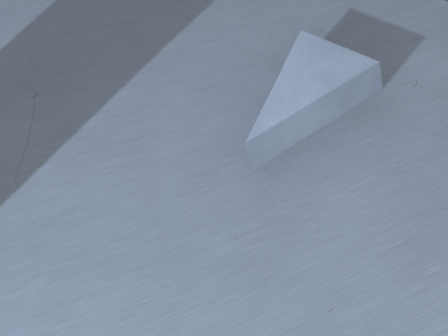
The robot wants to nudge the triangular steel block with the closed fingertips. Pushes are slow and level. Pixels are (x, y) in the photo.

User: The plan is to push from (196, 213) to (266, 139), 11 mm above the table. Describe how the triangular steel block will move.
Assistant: It slides along with almost no turn.
